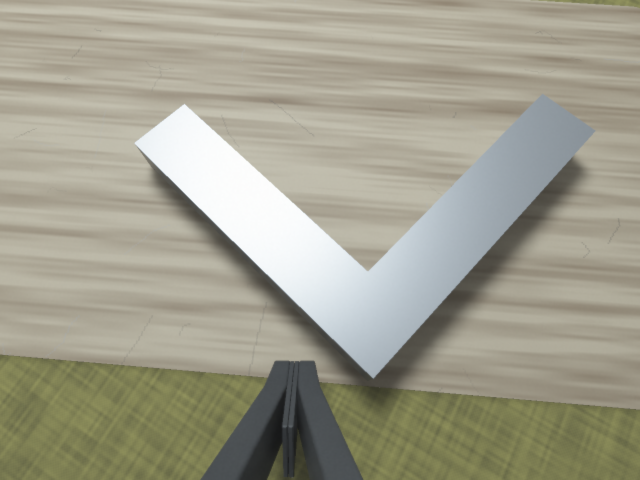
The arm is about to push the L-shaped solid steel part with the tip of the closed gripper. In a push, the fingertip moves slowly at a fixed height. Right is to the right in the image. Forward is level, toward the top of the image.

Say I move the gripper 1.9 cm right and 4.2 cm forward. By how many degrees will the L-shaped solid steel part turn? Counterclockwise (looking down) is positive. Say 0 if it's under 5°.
0

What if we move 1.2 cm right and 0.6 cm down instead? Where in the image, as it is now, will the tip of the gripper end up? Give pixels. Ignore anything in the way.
(324, 382)

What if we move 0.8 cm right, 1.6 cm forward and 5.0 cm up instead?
(313, 319)

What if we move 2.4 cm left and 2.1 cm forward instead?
(237, 330)

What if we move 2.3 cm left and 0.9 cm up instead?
(233, 381)
